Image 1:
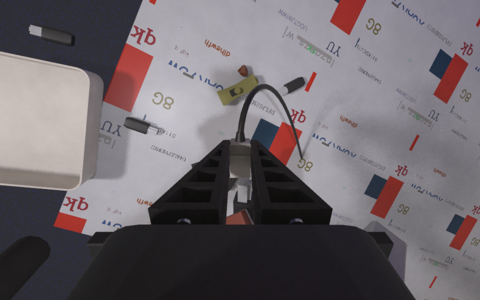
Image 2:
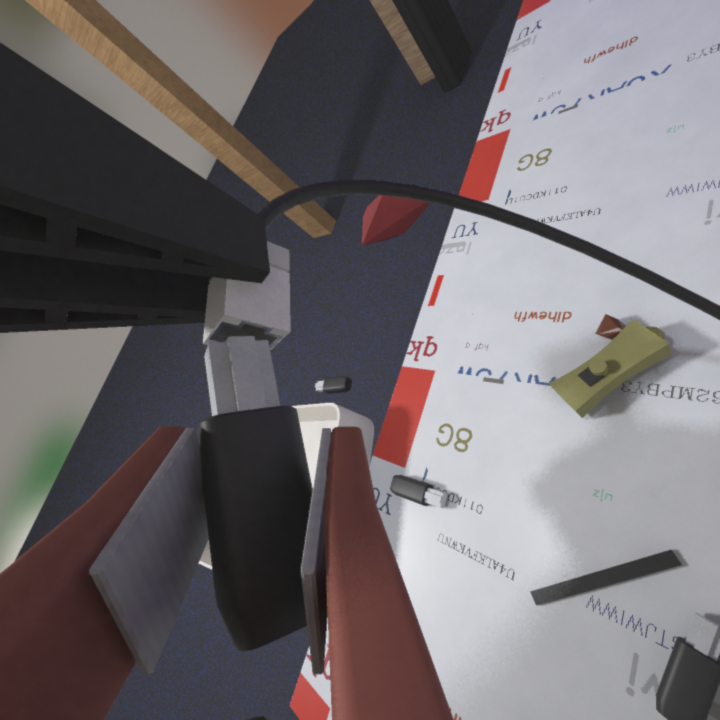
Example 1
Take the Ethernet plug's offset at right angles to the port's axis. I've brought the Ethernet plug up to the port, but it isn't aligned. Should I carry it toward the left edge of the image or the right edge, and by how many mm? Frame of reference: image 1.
The left edge, 3 mm
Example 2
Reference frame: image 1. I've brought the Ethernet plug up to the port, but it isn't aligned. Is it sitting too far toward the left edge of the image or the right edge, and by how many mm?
The right edge, 3 mm
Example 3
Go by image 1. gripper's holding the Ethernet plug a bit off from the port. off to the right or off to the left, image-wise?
to the right
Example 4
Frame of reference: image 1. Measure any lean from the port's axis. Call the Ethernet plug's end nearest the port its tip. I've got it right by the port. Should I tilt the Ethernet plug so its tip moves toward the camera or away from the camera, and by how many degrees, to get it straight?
Tip away from the camera, 11°
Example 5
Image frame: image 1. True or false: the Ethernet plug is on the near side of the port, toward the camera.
True
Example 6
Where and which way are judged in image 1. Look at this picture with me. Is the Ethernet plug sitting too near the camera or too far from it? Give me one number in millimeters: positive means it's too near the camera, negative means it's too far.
+3 mm
